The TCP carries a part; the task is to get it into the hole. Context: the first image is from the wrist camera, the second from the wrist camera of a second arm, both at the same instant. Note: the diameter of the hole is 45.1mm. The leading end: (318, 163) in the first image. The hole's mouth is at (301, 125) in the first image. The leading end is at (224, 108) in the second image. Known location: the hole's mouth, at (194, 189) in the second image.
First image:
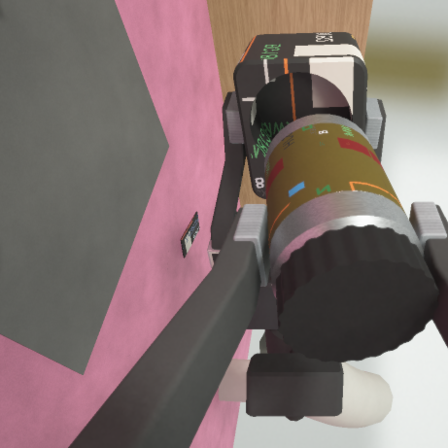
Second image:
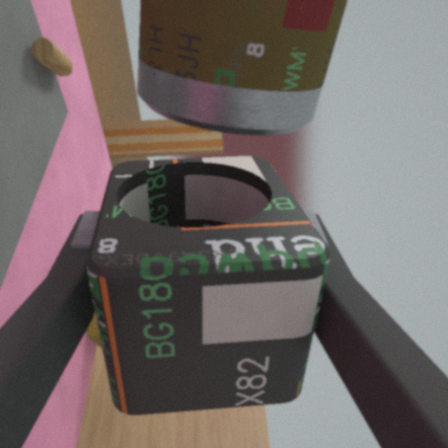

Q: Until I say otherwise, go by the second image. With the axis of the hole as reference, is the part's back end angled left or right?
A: Right
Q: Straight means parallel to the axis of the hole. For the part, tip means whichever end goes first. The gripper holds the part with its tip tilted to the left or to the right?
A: The tip is tilted to the left.
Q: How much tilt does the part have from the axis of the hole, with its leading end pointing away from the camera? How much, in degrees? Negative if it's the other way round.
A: 2
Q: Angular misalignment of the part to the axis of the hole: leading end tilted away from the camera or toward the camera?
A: Away
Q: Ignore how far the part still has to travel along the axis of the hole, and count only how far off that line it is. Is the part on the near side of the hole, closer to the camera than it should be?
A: Yes
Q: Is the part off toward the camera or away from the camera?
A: toward the camera
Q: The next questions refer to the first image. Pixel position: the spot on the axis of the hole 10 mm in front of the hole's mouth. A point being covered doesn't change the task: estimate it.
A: (300, 135)
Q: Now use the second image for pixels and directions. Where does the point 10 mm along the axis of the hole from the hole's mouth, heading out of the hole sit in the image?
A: (193, 156)
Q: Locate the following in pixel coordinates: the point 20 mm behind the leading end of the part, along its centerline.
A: (239, 16)
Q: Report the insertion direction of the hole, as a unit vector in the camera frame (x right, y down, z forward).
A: [0.01, 0.85, 0.52]
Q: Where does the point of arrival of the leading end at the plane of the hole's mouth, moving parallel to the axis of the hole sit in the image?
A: (221, 196)
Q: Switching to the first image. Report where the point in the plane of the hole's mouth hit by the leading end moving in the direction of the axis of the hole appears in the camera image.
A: (318, 137)
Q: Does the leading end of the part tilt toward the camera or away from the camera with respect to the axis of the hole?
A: Toward
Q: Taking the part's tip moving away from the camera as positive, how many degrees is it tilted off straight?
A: -2°
